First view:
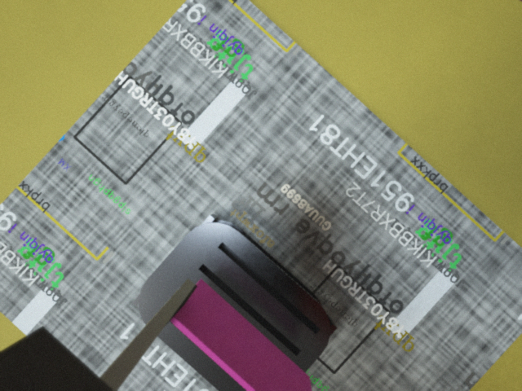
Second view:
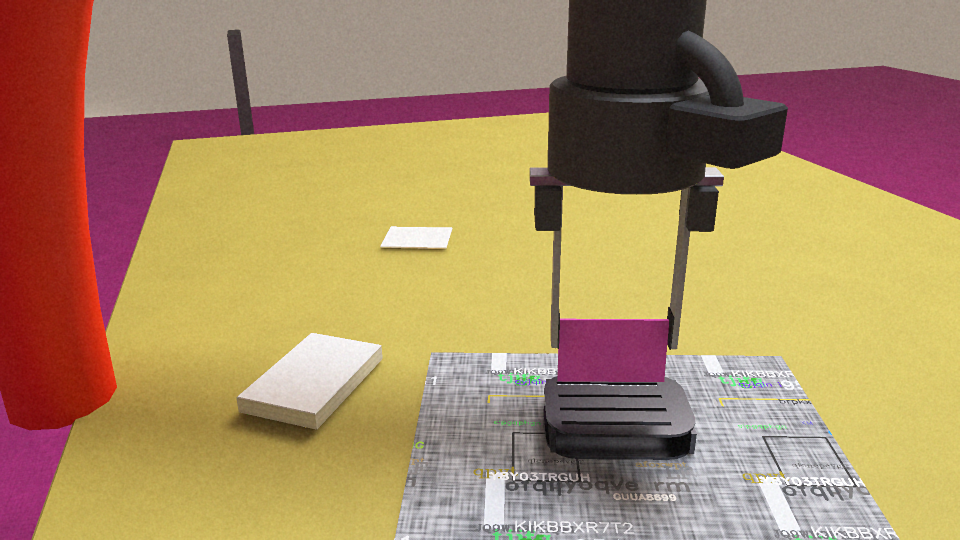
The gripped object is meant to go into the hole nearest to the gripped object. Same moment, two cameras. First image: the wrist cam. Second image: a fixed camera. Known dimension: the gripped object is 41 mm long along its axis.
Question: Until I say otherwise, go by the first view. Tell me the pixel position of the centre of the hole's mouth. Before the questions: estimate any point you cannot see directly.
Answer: (249, 309)

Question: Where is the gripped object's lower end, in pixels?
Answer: (253, 329)

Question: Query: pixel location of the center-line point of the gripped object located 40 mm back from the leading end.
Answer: (246, 384)

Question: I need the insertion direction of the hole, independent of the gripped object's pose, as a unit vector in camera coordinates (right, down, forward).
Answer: [0.00, 0.00, 1.00]

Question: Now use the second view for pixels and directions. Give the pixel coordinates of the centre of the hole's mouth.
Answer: (613, 409)

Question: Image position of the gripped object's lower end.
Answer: (610, 381)

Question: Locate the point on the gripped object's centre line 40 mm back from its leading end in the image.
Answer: (613, 320)

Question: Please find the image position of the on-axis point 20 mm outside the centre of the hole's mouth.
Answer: (615, 381)

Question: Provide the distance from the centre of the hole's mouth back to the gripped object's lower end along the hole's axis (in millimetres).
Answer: 21 mm

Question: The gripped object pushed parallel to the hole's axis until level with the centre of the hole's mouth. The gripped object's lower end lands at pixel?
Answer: (608, 409)

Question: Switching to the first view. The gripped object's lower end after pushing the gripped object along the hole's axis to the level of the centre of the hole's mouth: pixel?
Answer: (254, 313)

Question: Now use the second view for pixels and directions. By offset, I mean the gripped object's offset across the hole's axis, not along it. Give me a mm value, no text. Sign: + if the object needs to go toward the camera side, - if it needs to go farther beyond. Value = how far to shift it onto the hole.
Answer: -1

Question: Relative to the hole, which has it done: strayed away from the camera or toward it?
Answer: toward

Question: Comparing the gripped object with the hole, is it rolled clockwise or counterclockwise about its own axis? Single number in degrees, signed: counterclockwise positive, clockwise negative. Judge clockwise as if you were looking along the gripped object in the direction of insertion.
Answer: -0.6

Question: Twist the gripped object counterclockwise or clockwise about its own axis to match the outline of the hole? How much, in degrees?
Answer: counterclockwise, 0.6°

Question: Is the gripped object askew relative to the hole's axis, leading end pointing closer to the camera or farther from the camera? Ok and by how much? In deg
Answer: closer, 3.7°

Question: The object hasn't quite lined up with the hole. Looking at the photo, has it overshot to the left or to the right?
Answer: It has overshot to the left.

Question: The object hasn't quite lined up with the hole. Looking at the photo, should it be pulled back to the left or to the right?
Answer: It should be pulled back to the right.

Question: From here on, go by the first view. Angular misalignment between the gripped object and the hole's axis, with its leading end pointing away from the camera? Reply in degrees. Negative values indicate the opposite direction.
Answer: -3.2

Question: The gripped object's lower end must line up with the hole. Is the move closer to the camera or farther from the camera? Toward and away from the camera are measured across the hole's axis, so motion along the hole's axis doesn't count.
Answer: closer

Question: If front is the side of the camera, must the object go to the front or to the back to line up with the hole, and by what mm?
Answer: To the front, 1 mm.
